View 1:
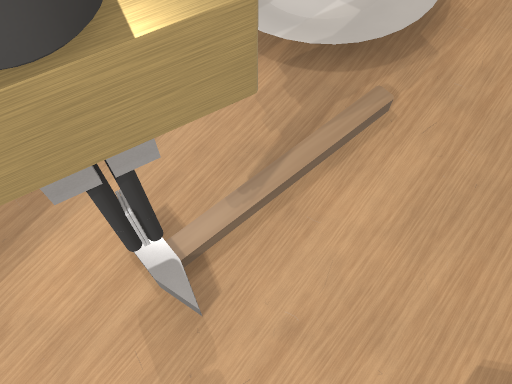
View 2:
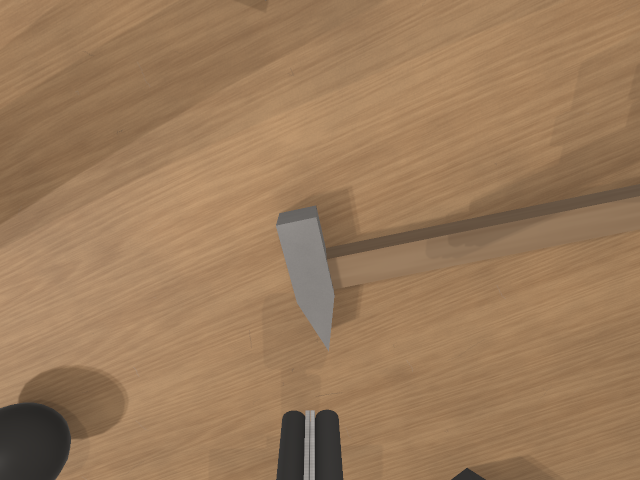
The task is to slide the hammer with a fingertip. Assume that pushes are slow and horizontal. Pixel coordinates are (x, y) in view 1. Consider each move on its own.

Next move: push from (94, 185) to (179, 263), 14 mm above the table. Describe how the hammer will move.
It slides, and turns counterclockwise by about 15° (seen from above).

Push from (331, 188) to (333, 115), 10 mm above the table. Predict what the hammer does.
It slides, and turns counterclockwise by about 10° (seen from above).

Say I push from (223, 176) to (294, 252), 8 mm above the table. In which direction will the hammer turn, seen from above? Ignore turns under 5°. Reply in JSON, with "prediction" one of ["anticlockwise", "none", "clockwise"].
{"prediction": "clockwise"}

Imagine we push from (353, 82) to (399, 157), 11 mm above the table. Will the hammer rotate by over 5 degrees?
Yes

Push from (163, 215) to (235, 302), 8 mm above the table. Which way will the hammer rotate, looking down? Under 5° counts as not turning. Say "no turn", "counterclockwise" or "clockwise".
clockwise

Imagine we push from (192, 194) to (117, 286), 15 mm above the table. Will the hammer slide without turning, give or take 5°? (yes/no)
no

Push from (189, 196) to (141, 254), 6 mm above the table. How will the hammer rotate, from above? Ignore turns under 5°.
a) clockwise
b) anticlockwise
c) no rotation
b

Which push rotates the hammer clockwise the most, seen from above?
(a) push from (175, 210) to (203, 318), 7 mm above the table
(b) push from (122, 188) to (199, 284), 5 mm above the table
(a)
